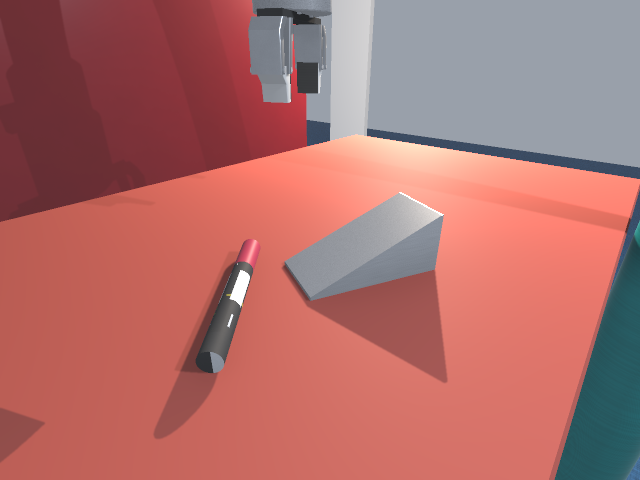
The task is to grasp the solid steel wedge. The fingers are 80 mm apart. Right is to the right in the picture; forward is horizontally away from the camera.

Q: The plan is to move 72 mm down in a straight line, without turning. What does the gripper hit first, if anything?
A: Nothing
